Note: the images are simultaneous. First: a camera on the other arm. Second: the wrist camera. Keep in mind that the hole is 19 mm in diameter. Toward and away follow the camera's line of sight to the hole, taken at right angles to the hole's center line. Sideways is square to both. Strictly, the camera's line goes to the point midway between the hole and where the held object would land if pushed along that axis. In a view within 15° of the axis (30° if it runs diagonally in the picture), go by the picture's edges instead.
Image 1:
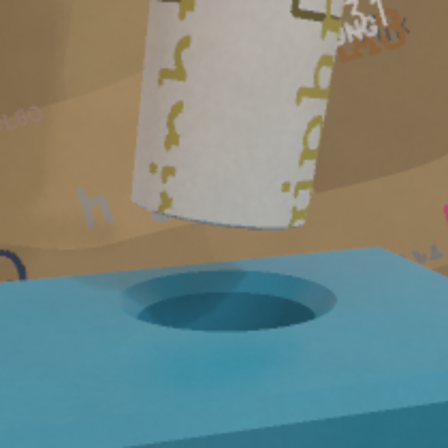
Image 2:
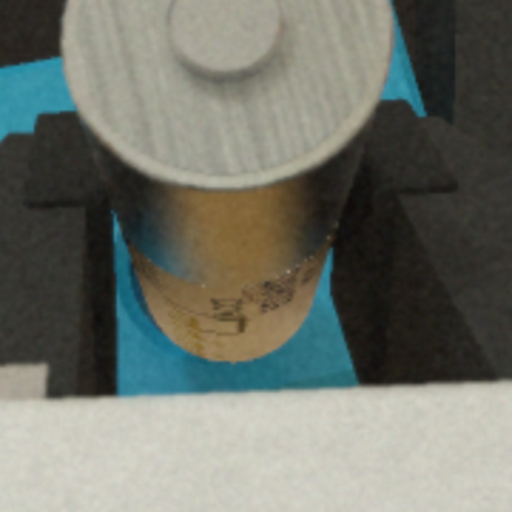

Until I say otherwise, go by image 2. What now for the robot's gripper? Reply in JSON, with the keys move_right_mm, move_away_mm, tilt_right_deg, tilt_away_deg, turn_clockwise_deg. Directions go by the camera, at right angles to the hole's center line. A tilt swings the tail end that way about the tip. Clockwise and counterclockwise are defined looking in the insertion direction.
{"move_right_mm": -2.1, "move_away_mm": 2.7, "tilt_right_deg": 6, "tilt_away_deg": 5, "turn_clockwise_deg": 0}
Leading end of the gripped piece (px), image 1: (218, 212)
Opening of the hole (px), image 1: (226, 297)
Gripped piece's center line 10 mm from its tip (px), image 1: (232, 108)
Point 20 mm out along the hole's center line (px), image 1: (228, 89)
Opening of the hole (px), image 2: (214, 264)
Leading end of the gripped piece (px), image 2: (229, 277)
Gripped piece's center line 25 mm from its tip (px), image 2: (228, 216)
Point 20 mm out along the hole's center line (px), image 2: (239, 214)
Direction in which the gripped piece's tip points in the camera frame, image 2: [0.07, 0.22, 0.97]
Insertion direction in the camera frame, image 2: [-0.07, 0.25, 0.97]
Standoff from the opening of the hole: 8 mm
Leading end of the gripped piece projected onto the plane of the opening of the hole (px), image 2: (219, 293)
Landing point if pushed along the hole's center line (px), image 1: (217, 289)
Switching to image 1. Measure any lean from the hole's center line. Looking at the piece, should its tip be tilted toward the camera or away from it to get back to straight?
away
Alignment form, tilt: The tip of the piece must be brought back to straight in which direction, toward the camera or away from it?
The tip must be brought back 3° away from the camera.
